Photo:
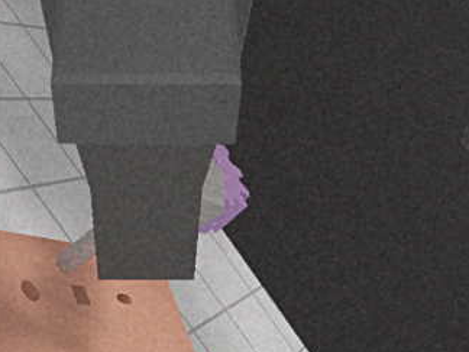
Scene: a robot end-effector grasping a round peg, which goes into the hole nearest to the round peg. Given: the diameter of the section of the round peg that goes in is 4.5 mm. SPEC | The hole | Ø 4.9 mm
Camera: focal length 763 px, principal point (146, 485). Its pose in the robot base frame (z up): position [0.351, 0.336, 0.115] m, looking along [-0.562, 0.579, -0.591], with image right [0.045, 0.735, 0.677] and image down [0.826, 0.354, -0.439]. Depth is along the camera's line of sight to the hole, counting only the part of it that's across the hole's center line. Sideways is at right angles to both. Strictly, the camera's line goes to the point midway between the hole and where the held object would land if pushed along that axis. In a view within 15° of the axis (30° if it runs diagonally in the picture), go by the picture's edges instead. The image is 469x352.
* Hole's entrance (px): (30, 290)
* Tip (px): (59, 267)
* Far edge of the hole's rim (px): (36, 286)
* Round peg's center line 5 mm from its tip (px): (75, 255)
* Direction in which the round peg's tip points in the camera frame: [-0.72, 0.32, 0.61]
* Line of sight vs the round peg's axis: 55°
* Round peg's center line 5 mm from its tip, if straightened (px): (75, 255)
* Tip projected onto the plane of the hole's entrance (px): (35, 285)
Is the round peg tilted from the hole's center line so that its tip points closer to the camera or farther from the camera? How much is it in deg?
0°
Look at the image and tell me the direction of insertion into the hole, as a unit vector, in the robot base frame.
[-0.11, -0.07, -0.99]
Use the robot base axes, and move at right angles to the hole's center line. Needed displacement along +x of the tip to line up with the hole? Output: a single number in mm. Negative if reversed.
+2.2
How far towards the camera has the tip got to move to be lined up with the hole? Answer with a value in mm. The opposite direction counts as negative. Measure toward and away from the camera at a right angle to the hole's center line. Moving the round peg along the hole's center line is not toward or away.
+2.5
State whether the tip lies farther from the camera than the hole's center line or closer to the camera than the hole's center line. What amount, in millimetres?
Farther, 2.5 mm
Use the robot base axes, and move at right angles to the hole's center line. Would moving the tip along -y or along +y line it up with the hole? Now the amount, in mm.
-y, 1.1 mm
